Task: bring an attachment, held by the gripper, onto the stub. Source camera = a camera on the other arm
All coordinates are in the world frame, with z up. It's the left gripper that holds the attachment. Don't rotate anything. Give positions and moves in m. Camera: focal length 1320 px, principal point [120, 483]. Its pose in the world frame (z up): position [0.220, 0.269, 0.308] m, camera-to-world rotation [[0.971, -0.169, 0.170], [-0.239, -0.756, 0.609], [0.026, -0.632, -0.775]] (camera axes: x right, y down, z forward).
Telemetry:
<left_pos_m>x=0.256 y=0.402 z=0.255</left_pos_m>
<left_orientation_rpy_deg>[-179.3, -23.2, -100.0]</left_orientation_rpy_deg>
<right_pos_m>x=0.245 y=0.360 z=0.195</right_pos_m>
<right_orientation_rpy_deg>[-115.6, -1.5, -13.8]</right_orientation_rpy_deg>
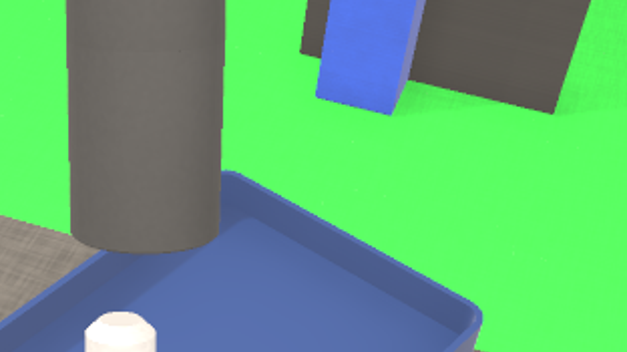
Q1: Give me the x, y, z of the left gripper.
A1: x=0.256 y=0.402 z=0.255
